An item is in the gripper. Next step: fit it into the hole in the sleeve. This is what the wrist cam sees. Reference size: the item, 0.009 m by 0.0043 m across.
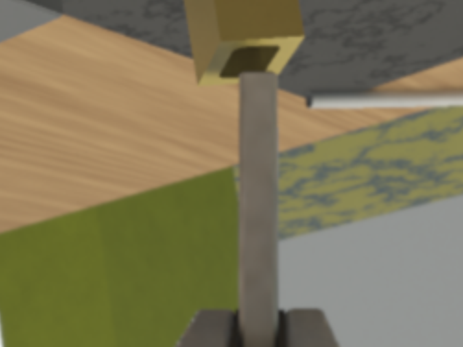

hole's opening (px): (248, 62)
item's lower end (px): (258, 82)
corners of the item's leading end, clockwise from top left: (238, 70), (277, 70), (277, 93), (241, 94)
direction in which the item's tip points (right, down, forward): [0.00, -0.99, 0.13]
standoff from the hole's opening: 2 mm
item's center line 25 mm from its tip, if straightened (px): (294, 296)
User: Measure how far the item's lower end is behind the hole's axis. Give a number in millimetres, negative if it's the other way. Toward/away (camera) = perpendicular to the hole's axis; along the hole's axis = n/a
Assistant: 0
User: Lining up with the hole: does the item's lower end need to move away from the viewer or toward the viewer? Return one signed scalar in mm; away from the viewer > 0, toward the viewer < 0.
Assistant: 0
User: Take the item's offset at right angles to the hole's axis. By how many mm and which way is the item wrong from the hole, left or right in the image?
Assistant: 1 mm right
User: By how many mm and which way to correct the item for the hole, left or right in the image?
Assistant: 1 mm left
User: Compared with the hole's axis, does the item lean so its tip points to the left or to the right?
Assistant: right
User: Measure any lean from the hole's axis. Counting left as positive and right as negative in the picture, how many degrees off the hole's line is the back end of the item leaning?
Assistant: 9°
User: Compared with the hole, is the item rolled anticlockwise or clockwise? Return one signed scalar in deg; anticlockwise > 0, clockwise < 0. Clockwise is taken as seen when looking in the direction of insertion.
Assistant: +14
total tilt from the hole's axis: 9 degrees
